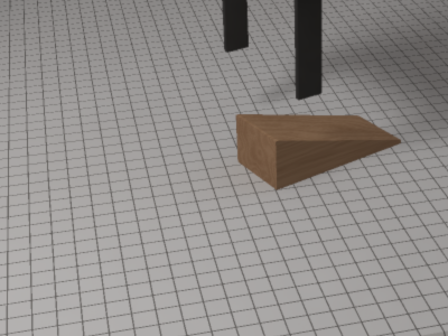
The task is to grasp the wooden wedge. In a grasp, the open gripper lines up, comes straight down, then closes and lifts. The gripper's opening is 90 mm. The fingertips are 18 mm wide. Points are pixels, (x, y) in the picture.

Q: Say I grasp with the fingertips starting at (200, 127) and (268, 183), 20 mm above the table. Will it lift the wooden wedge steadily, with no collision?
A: No
